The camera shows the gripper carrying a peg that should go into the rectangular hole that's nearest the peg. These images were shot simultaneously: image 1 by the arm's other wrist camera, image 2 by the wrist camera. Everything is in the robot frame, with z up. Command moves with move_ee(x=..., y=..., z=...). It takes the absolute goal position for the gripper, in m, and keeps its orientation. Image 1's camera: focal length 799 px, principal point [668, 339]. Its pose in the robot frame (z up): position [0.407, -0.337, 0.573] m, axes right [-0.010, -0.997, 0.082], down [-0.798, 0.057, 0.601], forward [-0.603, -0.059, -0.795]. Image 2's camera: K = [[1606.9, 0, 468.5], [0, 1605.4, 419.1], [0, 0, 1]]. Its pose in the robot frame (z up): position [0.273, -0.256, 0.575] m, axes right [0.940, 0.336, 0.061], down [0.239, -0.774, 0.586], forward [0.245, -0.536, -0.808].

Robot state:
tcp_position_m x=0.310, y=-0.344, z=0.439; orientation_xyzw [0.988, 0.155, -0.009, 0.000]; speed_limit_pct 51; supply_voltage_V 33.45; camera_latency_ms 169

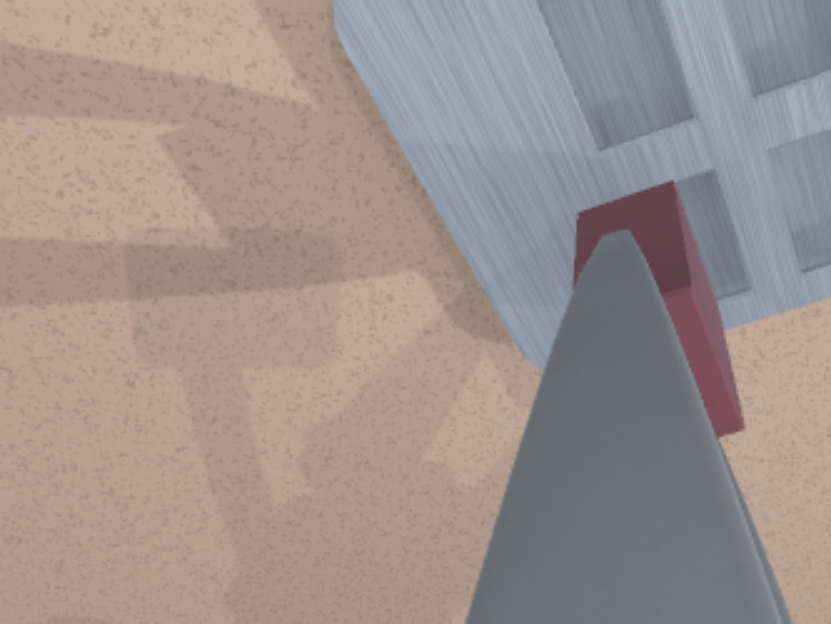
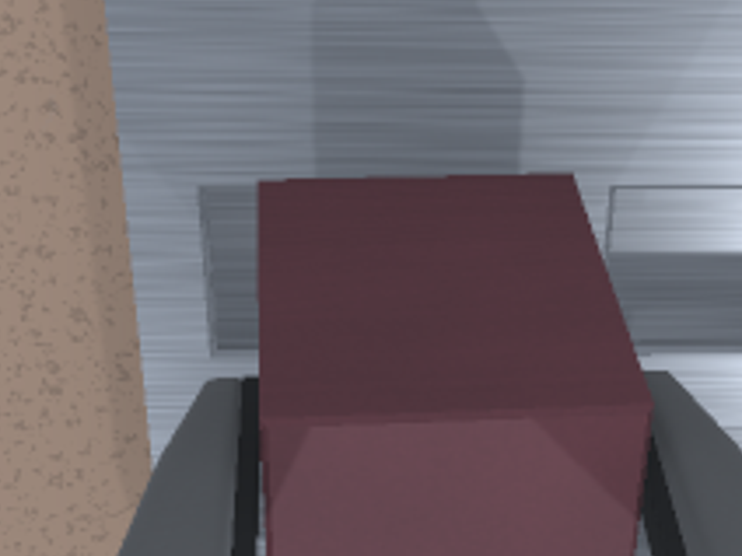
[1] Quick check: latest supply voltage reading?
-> 33.45 V
